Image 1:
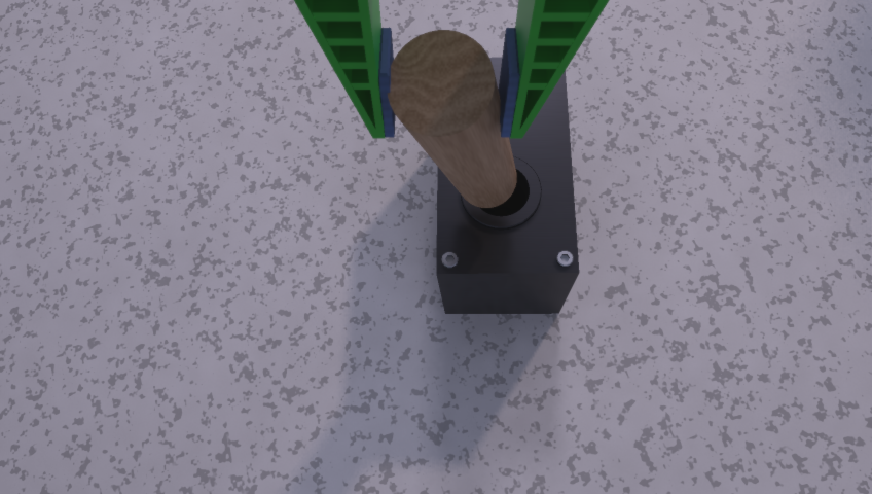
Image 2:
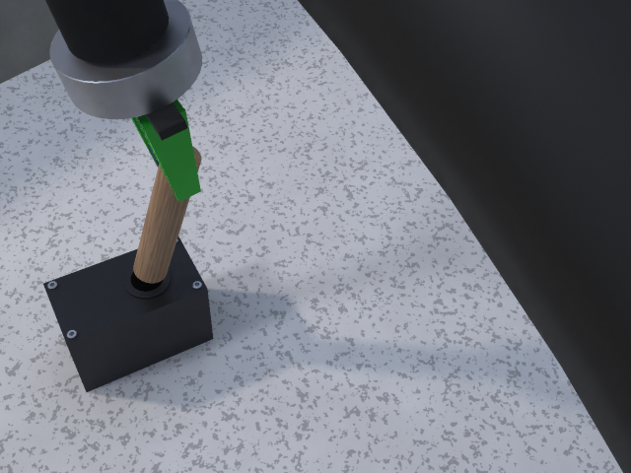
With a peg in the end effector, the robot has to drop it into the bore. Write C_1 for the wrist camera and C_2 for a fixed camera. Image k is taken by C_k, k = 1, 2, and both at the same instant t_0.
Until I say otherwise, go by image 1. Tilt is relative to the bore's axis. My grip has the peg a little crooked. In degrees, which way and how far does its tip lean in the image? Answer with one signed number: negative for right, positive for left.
-5°
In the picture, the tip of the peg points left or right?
right
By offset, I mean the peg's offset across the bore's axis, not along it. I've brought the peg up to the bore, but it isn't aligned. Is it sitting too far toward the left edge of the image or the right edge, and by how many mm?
The left edge, 5.8 mm
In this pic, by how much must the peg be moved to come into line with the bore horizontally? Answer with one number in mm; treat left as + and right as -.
-5.8 mm
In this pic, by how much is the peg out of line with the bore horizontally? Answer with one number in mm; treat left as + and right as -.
+5.8 mm
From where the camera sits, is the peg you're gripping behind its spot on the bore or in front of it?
In front
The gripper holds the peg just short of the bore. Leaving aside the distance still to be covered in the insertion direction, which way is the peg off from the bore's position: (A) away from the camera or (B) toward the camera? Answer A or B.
B
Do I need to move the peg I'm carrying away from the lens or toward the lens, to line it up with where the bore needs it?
I need to move it away from the lens.
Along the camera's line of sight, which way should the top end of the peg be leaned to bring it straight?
Away from the camera
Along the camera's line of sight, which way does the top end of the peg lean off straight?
Toward the camera
